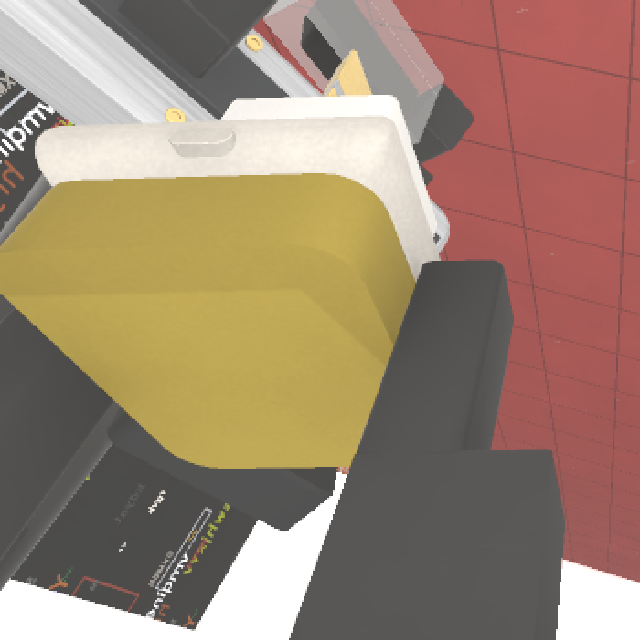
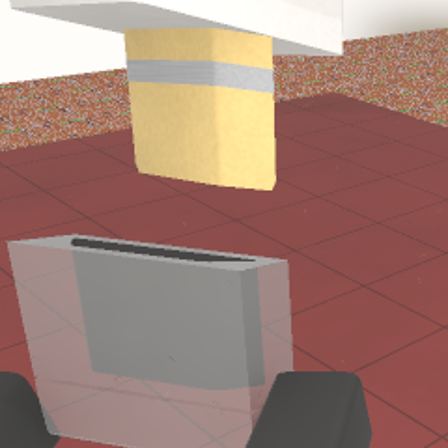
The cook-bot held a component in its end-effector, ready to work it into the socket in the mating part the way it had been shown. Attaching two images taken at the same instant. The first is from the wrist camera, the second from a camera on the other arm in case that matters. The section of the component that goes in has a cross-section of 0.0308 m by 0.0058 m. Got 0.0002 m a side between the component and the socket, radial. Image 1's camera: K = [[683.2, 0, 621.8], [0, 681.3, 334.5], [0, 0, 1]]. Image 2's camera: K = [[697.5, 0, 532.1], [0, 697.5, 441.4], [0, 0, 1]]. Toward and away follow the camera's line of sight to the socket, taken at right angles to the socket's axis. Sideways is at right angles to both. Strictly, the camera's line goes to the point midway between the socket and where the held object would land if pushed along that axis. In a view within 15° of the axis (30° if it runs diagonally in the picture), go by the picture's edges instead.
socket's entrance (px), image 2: [150, 251]
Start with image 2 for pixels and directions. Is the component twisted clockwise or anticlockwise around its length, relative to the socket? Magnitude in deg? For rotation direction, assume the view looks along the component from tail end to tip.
22 degrees clockwise
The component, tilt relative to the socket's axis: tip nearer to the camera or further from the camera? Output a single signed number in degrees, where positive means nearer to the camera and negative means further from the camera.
+1
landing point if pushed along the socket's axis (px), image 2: [201, 249]
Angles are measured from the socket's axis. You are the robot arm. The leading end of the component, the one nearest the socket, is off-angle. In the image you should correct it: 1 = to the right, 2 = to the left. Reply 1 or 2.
1
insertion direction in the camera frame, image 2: [-0.08, 0.92, 0.38]
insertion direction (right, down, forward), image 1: [0.04, -0.76, 0.65]
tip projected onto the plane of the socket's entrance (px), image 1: [379, 90]
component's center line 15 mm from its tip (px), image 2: [187, 67]
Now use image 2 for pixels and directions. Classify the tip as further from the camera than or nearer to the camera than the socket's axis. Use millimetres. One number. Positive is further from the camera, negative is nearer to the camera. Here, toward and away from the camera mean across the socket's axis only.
+2.3
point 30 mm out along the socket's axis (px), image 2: [121, 18]
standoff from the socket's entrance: 10.2 mm
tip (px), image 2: [194, 179]
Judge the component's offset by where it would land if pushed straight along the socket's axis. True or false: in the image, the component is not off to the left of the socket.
True
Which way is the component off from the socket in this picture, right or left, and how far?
Right, 6.9 mm
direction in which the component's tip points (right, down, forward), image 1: [0.00, -0.76, 0.65]
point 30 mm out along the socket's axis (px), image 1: [300, 164]
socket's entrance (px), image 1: [346, 84]
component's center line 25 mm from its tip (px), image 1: [334, 187]
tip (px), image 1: [366, 115]
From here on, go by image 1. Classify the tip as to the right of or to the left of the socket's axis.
right
